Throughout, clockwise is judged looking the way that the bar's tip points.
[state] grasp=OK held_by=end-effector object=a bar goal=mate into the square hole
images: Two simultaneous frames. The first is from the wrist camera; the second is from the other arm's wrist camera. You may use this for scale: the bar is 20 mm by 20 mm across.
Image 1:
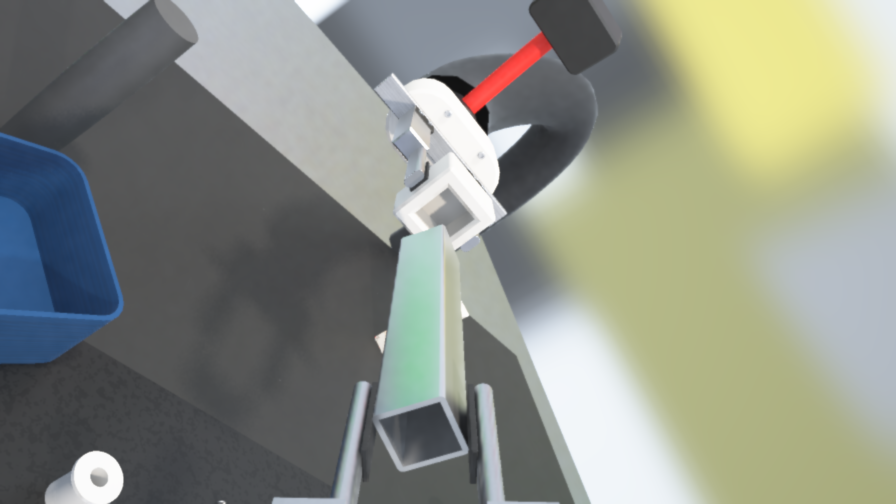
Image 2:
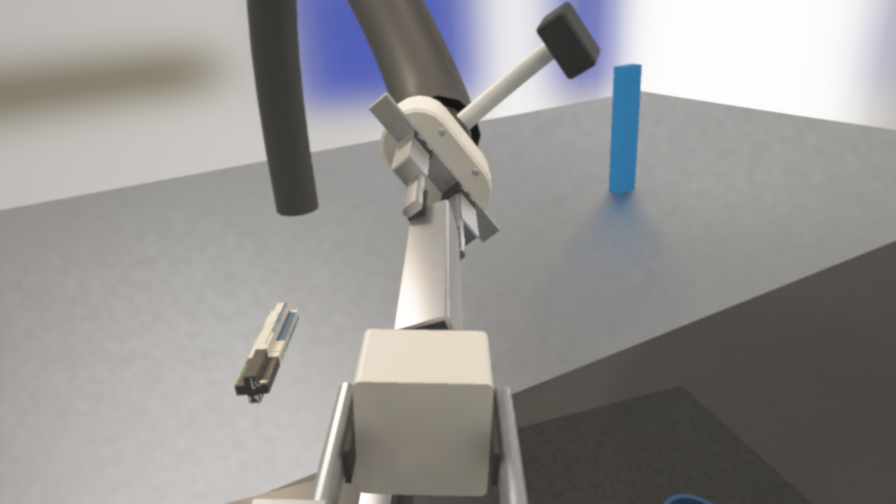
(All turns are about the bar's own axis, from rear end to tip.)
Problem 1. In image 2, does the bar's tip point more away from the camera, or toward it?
Toward
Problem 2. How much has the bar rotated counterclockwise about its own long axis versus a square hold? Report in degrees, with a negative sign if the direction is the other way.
22
